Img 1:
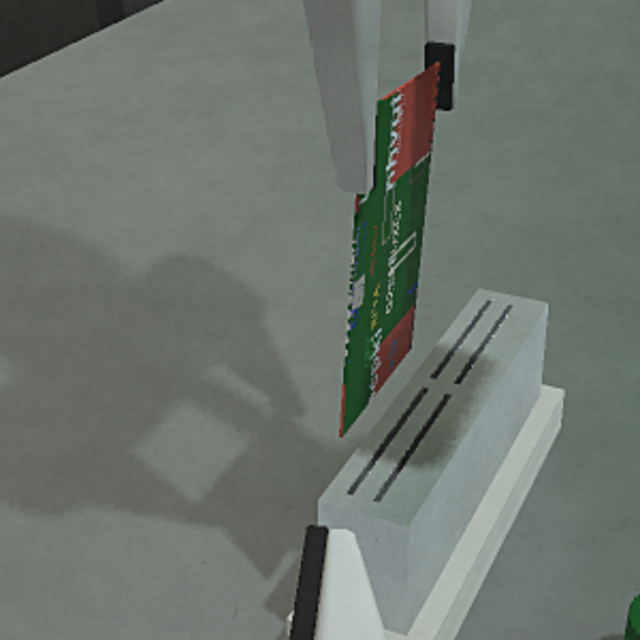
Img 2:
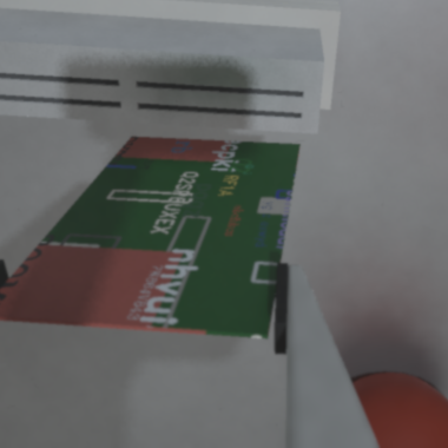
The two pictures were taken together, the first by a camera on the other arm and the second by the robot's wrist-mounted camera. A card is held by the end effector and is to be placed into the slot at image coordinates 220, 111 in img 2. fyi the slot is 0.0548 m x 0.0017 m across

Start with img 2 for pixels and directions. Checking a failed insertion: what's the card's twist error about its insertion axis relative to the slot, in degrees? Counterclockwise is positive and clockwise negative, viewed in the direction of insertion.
3°
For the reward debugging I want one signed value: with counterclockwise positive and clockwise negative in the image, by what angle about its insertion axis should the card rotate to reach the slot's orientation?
-3°
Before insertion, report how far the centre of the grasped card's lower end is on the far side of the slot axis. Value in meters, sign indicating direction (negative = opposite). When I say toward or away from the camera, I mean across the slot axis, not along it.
0.003
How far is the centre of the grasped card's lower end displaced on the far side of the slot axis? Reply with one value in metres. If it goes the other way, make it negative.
0.003
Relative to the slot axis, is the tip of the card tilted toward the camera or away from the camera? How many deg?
Away, 2°
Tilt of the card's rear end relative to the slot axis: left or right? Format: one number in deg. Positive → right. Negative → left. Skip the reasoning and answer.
-5
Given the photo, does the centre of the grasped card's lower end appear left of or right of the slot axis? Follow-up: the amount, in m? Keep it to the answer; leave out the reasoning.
Right, 0.001 m
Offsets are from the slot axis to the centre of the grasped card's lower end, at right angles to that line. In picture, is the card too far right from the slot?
Yes
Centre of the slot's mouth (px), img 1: [390, 436]
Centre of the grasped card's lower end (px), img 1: [377, 389]
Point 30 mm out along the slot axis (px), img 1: [390, 347]
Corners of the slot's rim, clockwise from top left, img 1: [422, 388], [427, 389], [353, 492], [347, 491]
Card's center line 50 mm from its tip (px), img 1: [392, 223]
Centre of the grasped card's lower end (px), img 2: [215, 141]
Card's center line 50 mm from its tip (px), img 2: [173, 223]
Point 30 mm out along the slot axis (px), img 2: [208, 152]
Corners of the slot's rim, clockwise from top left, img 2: [139, 103], [299, 113], [299, 118], [140, 108]
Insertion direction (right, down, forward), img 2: [0.00, -0.48, 0.88]
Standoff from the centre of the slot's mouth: 0.015 m
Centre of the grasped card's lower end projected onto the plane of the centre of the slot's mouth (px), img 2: [220, 121]
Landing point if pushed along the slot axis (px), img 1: [378, 434]
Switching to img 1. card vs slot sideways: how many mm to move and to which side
3 mm, right
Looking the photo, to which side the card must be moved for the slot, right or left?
Right
